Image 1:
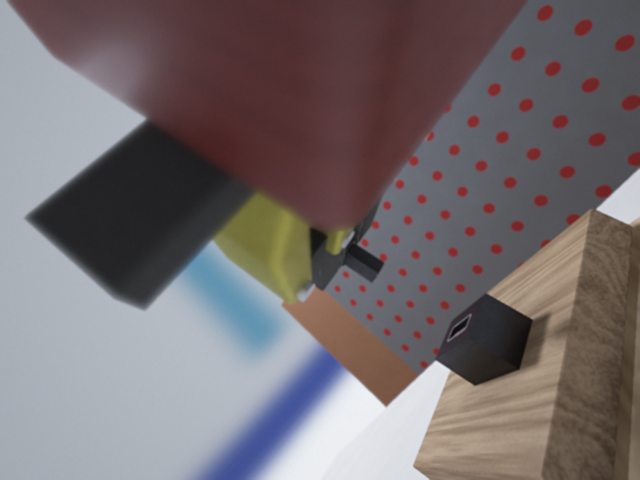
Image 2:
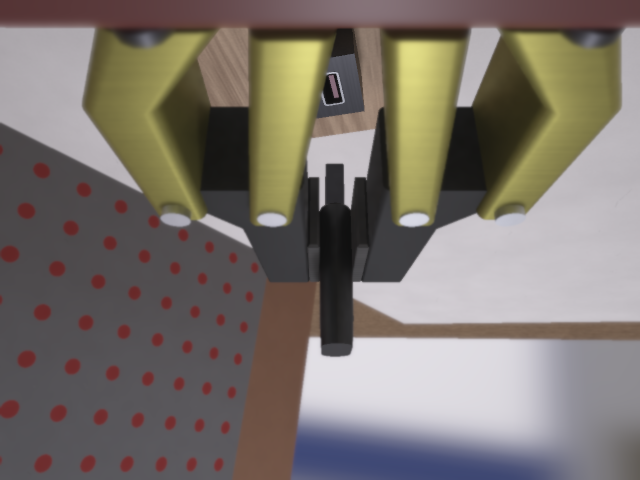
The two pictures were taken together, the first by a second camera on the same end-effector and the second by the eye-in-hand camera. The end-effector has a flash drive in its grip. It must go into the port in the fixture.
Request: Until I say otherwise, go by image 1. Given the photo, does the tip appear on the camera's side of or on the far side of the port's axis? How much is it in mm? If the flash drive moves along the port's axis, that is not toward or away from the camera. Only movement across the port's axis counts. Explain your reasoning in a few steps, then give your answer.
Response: Image 1: tip at (378, 273), port at (458, 328)
Image 2: tip at (333, 176), port at (330, 89)
Let g be the gap along the axis, d the offset away from image 1's camera, and s the offset downward in image 1
s ≈ -1.7 mm
In image 1 it looks 29.2 mm out along the axis: 0.97 g + 0.22 d = 29.2
In image 2 it looks 21.2 mm out along the axis: 0.76 g + 0.59 d + 0.25 s = 21.2
Solving: g = 30.8 mm, d = -3.0 mm
Answer: camera's side, 3.0 mm
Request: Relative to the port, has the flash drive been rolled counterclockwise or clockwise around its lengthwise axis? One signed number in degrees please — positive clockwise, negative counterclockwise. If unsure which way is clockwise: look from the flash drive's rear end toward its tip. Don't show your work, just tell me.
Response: 11
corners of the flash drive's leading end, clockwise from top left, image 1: (385, 262), (378, 273), (372, 283), (377, 273)
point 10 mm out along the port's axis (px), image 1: (430, 311)
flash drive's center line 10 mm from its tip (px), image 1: (353, 257)
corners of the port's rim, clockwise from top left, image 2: (317, 75), (336, 72), (343, 102), (326, 104)
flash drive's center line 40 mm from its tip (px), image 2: (336, 330)
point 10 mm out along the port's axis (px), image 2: (332, 118)
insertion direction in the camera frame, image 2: [-0.03, -0.92, 0.38]
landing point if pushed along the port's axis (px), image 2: (329, 81)
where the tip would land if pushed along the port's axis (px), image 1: (463, 325)
